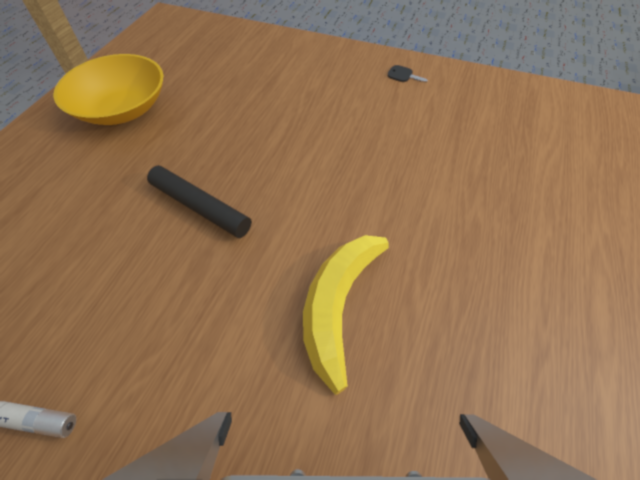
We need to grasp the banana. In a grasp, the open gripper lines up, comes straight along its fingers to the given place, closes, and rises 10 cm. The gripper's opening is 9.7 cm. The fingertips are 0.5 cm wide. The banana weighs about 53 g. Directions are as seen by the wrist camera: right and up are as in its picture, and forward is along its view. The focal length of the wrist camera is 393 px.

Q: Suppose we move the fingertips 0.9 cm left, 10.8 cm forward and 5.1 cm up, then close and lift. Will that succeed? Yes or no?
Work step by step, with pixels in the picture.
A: Open fingertips: [254, 274] and [392, 275]
Their height above the table: 3.8 cm
Way in: clear.
Between the pads: nothing. They close 1.6 cm short of it.
Answer: No

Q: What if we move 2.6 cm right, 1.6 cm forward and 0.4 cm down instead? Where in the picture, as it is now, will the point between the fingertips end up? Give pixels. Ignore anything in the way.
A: [399, 409]

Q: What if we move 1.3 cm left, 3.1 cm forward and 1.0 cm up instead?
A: [315, 369]

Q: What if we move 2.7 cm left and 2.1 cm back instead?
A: [277, 442]
